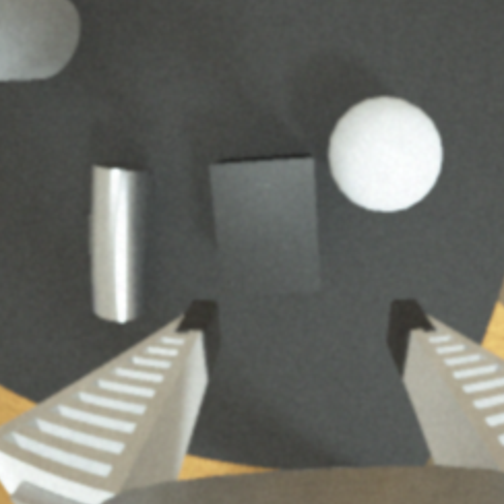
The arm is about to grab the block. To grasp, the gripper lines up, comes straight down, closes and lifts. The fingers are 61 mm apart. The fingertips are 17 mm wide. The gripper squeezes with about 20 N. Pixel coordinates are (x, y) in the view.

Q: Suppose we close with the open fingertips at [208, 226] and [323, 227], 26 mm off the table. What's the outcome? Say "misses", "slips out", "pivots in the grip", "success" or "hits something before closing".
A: success
